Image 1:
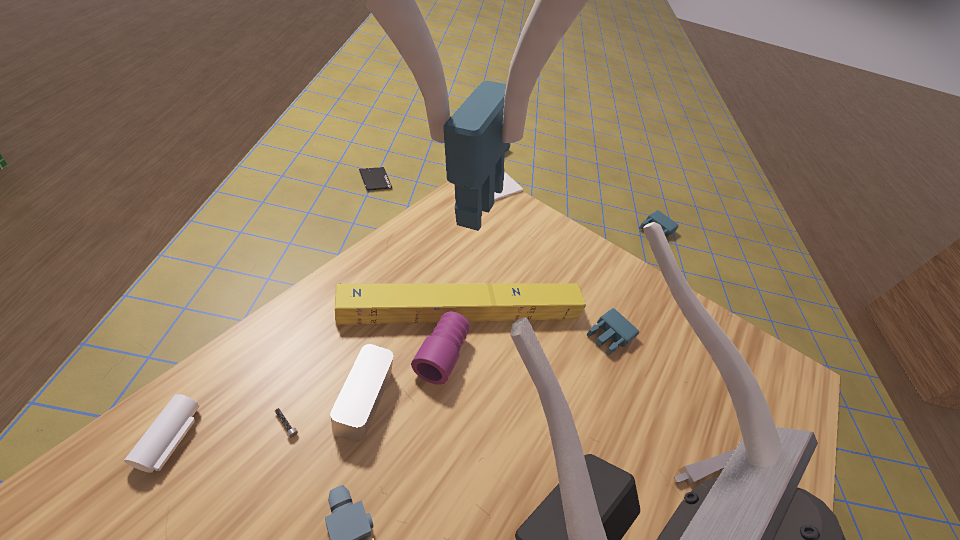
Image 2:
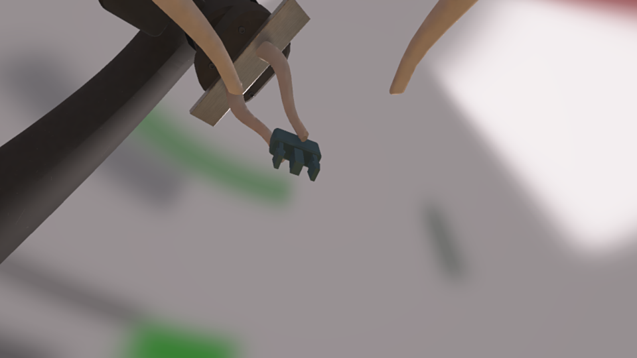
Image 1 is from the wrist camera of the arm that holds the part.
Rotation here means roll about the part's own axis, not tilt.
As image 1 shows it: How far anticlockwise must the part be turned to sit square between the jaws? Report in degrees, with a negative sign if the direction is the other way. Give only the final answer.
21.9

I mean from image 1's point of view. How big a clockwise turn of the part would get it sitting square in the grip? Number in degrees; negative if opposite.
-21.9

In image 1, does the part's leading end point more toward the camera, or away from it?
away
